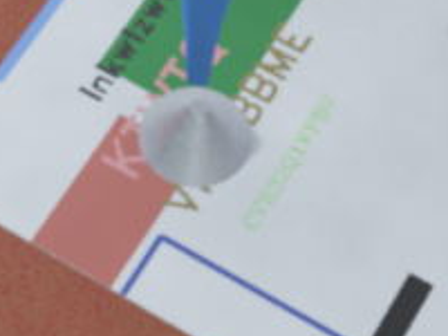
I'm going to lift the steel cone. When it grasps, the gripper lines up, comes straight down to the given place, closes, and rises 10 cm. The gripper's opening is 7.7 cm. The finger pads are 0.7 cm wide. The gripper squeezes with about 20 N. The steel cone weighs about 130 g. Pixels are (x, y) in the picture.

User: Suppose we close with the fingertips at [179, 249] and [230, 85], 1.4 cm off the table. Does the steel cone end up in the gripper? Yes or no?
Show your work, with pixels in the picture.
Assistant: Way in: clear.
The fingers overlap it by 0.9 cm from their tips.
They meet a corner or a slope.
That's too steep for friction to hold.
Answer: No
